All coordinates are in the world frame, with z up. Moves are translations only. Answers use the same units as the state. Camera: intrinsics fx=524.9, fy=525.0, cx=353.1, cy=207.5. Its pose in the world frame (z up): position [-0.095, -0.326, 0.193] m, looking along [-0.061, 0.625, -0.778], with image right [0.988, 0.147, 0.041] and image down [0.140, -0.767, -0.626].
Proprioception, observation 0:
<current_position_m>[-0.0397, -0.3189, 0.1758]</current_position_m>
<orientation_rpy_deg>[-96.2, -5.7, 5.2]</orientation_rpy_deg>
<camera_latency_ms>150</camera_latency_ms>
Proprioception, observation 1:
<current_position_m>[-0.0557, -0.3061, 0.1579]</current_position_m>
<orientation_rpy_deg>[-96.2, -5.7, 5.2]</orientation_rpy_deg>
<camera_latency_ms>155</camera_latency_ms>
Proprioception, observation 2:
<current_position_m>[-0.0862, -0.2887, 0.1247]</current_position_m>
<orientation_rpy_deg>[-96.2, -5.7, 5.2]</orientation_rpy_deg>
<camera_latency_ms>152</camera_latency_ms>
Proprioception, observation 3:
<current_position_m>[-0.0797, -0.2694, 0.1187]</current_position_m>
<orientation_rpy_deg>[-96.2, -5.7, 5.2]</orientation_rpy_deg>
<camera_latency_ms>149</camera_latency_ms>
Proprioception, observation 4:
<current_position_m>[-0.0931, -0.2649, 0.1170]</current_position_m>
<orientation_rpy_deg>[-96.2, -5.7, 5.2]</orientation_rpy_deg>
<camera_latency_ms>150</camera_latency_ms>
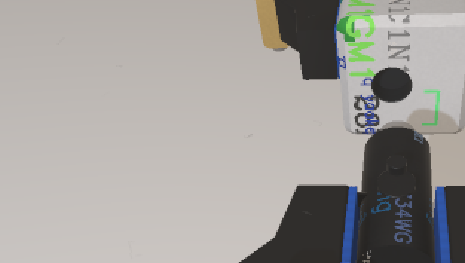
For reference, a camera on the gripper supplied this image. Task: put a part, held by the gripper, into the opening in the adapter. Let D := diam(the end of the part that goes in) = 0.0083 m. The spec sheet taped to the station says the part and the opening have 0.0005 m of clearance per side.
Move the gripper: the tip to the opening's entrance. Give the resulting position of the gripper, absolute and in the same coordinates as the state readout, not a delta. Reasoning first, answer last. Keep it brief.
Now at [-0.0931, -0.2649, 0.1170]
Move by [-0.0030, 0.0192, -0.0019]
x: -0.0931 - 0.0030 = -0.0961
y: -0.2649 + 0.0192 = -0.2457
z: 0.1170 - 0.0019 = 0.1151
So: [-0.0961, -0.2457, 0.1151]
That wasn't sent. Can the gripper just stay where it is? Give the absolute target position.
[-0.0931, -0.2649, 0.1170]
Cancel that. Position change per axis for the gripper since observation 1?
[-0.0374, 0.0412, -0.0409]
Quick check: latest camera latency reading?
150 ms
